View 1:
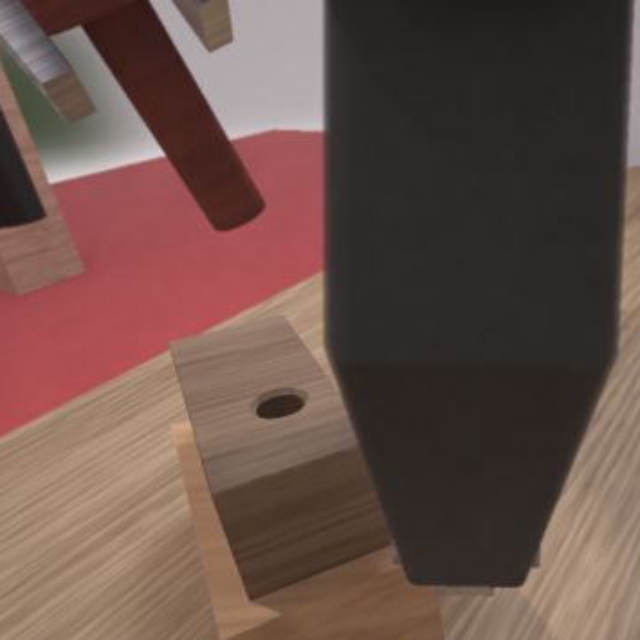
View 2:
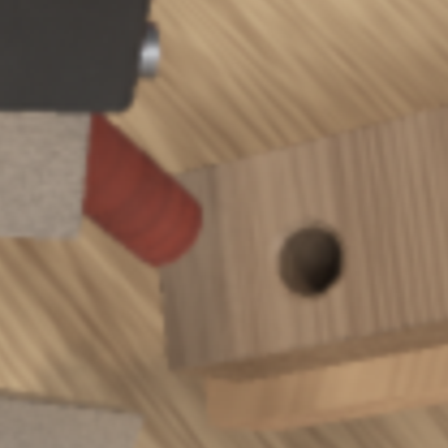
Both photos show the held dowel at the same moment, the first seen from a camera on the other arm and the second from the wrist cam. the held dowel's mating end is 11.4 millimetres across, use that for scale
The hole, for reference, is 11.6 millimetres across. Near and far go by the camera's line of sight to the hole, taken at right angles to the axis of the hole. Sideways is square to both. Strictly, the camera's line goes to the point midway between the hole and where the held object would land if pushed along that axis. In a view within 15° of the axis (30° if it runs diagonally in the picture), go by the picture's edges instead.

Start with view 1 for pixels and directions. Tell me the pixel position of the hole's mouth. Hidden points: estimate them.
[279, 402]
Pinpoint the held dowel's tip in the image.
[239, 215]
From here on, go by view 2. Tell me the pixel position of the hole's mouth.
[306, 260]
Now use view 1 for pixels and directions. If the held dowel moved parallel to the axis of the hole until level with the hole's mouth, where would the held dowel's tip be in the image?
[288, 406]
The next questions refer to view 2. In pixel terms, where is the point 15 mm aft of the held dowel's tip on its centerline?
[105, 175]
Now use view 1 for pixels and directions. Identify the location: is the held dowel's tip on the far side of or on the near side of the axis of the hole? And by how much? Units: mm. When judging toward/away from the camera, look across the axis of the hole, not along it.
near side, 3.0 mm
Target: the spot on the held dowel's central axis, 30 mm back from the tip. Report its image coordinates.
[140, 54]
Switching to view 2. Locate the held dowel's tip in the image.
[166, 228]
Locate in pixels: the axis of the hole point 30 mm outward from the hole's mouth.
[231, 231]
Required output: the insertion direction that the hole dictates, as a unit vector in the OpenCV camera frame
[0.54, 0.25, 0.80]
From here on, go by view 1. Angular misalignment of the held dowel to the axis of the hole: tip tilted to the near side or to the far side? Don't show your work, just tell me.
far side
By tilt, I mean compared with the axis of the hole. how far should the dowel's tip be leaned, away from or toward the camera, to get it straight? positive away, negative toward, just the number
-6°
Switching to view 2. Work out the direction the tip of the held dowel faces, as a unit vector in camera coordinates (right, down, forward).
[0.59, 0.52, 0.62]
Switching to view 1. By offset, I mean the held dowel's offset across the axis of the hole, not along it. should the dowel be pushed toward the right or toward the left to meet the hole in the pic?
toward the left
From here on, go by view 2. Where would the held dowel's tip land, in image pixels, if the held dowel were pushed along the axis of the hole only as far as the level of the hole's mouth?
[290, 272]
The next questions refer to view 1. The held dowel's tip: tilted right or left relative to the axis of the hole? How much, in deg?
right, 18°
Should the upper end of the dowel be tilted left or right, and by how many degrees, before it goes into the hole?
Right, 18 degrees
